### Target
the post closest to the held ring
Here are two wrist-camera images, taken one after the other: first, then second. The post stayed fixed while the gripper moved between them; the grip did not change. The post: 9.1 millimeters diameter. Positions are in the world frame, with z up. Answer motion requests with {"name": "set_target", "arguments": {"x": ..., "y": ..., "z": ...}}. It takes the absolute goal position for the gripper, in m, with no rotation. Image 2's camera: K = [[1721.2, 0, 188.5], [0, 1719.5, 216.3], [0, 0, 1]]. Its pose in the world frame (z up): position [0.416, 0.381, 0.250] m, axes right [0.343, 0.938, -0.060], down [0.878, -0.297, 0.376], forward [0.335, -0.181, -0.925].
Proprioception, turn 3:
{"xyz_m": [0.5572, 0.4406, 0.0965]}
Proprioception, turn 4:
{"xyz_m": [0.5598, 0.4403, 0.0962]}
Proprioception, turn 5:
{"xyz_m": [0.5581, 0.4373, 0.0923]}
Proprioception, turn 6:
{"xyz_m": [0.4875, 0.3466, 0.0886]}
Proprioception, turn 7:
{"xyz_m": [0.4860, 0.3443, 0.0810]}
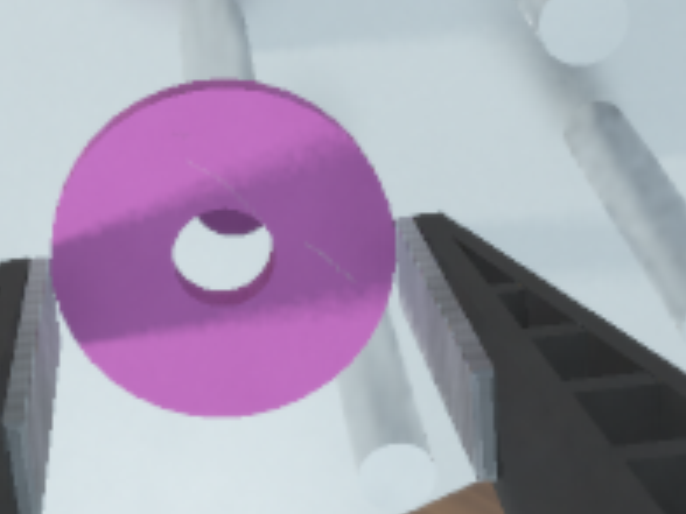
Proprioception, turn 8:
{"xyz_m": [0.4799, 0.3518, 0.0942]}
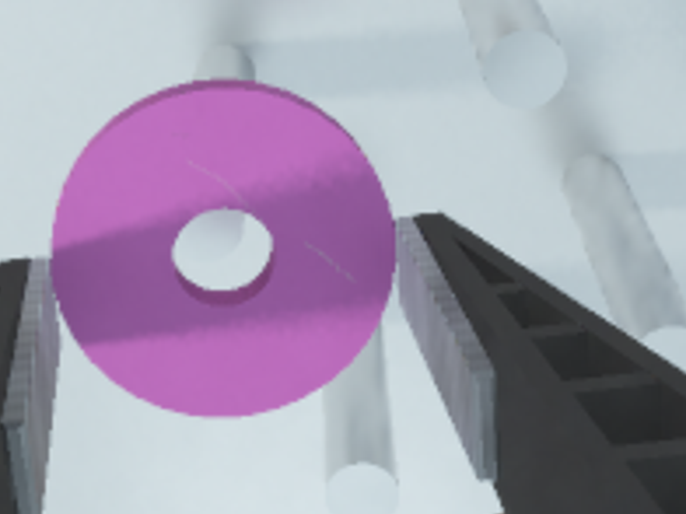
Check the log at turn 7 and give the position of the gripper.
[0.4860, 0.3443, 0.0810]
